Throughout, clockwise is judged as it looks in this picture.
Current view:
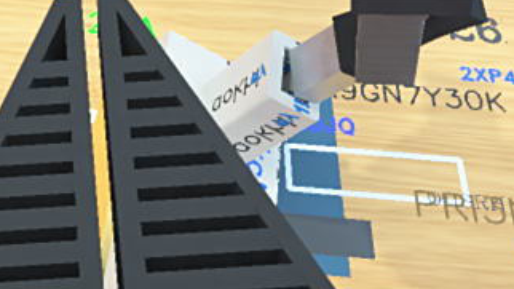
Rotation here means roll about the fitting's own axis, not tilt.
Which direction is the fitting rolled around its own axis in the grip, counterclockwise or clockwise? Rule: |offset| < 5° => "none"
counterclockwise
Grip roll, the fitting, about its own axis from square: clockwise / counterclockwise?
counterclockwise
